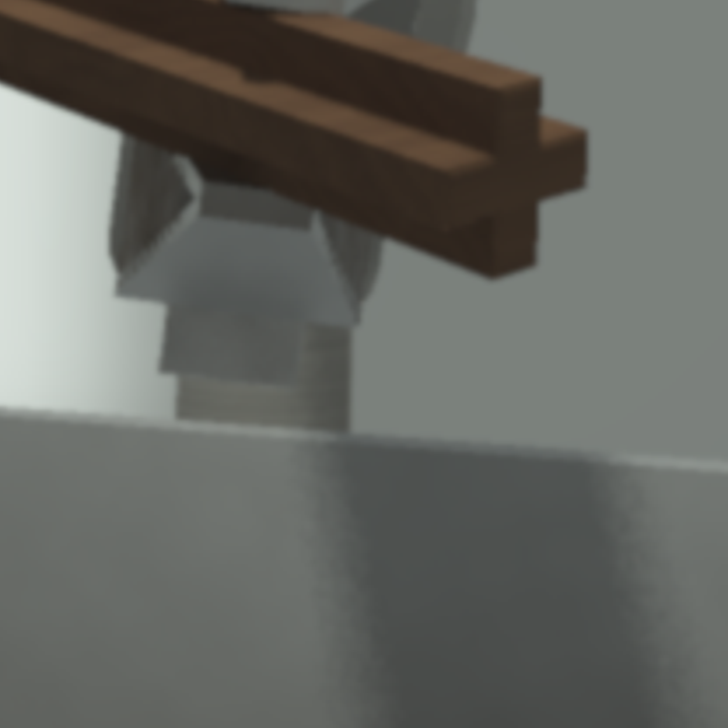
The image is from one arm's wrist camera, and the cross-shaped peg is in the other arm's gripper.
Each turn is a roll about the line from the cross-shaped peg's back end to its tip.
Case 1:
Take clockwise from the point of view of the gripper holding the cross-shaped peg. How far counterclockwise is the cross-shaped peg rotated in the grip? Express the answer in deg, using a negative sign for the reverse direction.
-11

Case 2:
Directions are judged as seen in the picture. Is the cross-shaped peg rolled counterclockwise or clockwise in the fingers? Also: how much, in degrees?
Counterclockwise, 11°

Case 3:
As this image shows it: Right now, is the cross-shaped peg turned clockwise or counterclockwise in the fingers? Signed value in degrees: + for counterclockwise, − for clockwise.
11
